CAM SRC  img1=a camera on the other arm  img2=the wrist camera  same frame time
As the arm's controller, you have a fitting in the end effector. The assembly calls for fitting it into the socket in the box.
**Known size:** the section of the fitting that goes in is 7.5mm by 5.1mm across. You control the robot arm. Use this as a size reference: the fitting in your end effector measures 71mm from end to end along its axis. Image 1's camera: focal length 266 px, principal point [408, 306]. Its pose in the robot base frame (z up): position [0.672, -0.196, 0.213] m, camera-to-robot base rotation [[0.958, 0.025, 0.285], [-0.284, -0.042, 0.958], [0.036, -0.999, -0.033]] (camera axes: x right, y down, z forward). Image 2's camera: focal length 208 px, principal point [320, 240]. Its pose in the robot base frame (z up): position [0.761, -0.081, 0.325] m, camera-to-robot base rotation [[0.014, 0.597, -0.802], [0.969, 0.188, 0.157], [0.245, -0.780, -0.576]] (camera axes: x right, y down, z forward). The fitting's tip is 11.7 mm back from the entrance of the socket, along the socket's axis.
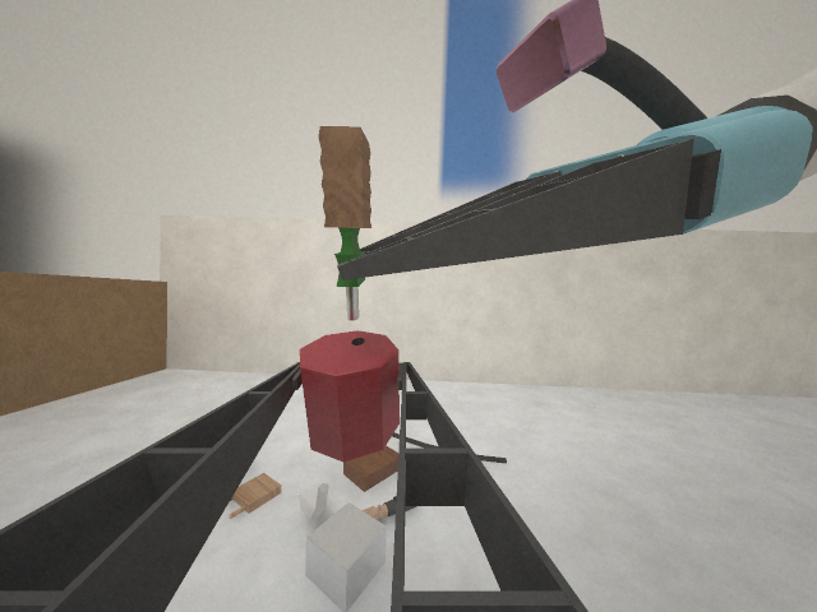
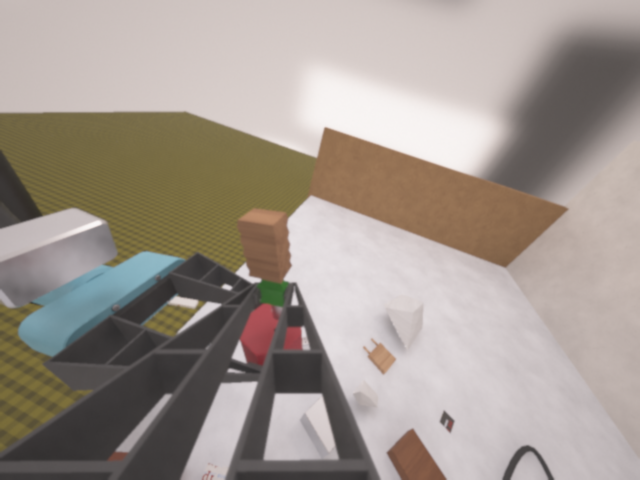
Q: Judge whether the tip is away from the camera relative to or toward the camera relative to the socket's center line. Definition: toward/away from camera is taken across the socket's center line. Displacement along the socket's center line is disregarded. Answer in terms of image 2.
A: away
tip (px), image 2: [278, 316]
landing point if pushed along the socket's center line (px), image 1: [354, 342]
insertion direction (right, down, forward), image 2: [-0.01, 0.86, 0.51]
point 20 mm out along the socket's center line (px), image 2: [277, 309]
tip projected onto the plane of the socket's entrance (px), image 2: [279, 328]
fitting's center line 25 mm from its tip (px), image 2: [273, 288]
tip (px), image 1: [353, 318]
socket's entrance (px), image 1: [358, 341]
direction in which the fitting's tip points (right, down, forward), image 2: [-0.01, 0.85, 0.53]
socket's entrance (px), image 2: [280, 330]
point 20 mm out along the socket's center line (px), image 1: [355, 299]
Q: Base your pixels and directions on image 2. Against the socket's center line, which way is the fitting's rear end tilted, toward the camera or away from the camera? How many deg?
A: 1 degree toward
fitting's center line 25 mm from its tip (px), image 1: [351, 261]
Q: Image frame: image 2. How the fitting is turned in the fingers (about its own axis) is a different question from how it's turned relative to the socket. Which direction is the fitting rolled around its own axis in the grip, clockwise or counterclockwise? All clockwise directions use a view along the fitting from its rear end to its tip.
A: clockwise
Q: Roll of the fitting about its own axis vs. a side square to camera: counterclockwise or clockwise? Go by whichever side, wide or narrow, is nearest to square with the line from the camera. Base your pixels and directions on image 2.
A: clockwise
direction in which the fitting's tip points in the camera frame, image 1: [-0.02, 0.96, 0.28]
